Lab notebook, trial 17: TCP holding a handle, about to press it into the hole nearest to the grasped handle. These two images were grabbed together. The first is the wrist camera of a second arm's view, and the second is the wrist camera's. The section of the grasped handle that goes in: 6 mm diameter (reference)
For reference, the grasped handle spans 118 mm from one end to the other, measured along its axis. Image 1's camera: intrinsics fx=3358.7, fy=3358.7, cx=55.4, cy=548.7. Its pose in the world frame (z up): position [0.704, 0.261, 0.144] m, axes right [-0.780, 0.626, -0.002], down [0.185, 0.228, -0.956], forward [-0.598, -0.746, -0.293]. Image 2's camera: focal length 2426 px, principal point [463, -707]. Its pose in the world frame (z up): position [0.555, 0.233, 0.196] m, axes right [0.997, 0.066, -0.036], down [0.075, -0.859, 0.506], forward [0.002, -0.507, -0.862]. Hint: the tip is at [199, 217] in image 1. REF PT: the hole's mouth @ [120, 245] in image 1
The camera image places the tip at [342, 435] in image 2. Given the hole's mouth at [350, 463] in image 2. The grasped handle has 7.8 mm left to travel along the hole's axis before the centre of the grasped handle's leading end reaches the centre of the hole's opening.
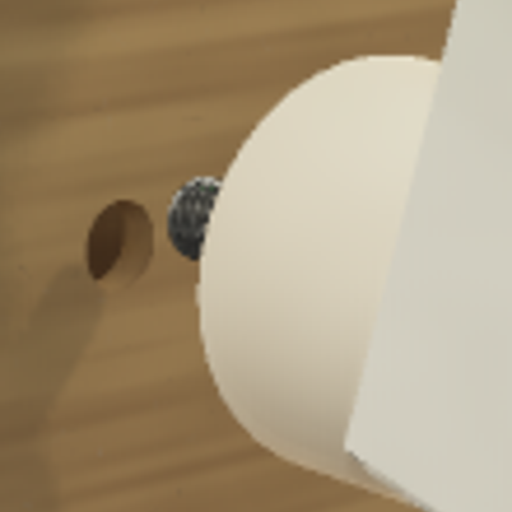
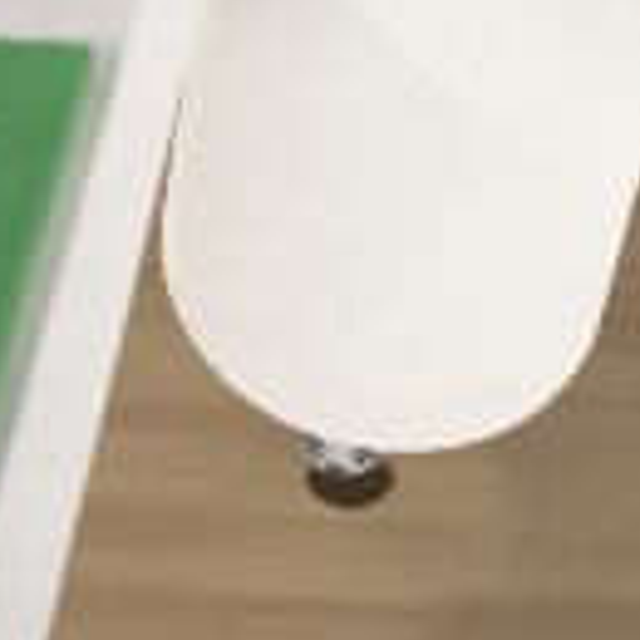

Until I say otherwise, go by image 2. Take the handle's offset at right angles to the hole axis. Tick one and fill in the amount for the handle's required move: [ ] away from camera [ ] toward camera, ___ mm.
Away from camera, 3.2 mm
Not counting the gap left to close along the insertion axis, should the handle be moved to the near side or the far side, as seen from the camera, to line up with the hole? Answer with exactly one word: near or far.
far
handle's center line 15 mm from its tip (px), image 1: [332, 255]
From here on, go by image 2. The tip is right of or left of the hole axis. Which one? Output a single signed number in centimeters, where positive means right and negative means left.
-0.06
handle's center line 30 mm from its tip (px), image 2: [412, 123]
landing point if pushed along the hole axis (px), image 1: [124, 200]
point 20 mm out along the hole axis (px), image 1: [320, 292]
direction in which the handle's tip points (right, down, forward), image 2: [-0.16, 0.85, 0.50]
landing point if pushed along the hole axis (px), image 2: [342, 507]
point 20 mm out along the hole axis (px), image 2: [353, 270]
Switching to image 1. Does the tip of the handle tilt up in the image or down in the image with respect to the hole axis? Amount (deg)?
up, 2°
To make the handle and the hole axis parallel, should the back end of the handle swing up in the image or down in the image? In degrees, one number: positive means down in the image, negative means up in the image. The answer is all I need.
-2
